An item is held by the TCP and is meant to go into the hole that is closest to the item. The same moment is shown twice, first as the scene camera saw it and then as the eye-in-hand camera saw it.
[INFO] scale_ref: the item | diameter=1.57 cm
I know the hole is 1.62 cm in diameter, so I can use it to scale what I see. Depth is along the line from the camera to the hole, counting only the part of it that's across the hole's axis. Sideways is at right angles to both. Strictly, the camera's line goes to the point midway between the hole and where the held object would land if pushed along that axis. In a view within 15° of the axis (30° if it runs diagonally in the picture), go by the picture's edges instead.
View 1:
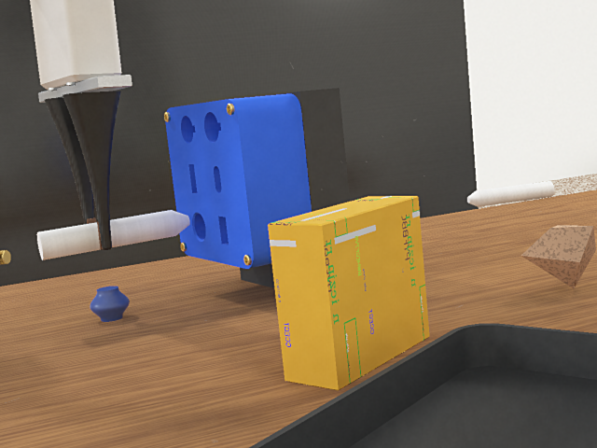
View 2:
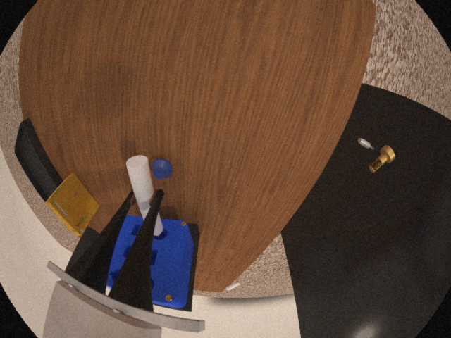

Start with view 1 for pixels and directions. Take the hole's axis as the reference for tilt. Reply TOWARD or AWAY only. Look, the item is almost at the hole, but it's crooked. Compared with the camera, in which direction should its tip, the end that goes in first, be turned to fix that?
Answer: AWAY

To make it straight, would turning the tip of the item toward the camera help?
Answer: No

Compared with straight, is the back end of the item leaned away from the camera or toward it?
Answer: Away from the camera

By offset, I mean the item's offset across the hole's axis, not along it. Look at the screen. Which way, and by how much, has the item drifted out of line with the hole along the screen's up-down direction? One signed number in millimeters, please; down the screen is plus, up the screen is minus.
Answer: -5 mm
